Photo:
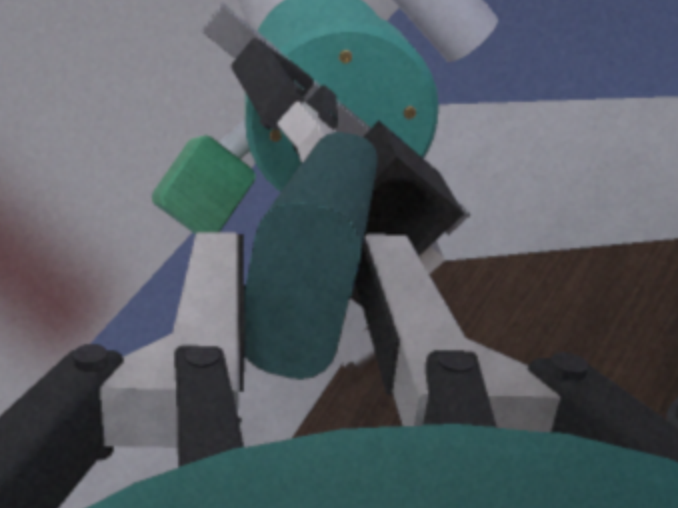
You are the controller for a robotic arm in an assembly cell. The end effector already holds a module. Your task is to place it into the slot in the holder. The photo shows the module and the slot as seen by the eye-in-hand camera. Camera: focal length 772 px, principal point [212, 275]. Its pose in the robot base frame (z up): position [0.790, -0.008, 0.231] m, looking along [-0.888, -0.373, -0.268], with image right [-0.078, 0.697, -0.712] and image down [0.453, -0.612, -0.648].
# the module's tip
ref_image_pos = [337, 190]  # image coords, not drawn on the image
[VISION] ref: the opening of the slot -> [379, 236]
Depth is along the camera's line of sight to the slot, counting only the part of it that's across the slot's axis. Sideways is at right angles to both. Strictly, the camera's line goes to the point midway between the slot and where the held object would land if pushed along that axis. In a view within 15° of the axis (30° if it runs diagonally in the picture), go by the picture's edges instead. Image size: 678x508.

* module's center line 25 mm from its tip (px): [328, 212]
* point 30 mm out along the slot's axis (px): [398, 291]
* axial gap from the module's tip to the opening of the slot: 4 mm
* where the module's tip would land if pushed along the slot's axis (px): [335, 184]
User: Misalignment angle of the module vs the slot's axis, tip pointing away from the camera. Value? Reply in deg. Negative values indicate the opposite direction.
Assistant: +15
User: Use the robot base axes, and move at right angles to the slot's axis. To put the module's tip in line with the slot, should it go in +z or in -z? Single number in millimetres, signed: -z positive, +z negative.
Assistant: +21
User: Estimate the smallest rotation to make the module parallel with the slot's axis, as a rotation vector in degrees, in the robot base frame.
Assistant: [0, 16, 0]
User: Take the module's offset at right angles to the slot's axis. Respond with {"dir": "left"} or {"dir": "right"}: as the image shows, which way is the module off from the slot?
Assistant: {"dir": "left"}
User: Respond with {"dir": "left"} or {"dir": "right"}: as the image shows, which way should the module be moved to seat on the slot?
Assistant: {"dir": "right"}
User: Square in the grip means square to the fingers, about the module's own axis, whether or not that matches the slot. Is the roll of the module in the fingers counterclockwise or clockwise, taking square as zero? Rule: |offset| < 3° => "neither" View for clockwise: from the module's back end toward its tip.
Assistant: clockwise
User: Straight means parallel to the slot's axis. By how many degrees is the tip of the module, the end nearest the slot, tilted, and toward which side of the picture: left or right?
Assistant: 7° to the right
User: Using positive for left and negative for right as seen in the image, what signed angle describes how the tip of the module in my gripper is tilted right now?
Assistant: -7°
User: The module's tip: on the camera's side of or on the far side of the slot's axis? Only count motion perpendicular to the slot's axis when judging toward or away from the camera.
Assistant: camera's side
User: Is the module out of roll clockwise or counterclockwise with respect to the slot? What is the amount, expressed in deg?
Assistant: 31° counterclockwise
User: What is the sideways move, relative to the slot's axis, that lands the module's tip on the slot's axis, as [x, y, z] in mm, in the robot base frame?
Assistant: [-1.4, -1.9, -20.7]
